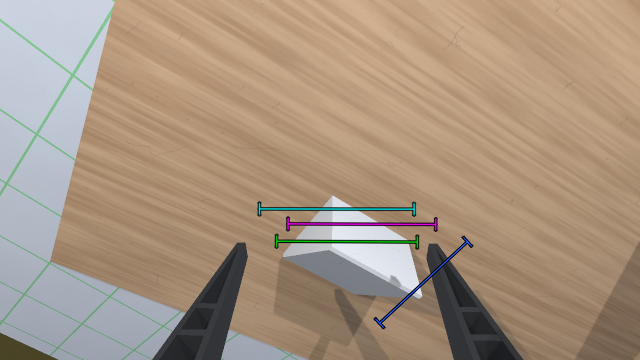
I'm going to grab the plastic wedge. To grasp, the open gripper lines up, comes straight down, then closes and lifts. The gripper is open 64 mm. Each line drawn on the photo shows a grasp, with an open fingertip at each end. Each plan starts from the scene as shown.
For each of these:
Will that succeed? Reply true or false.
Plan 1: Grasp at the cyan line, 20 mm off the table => false
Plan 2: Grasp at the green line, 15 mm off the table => false
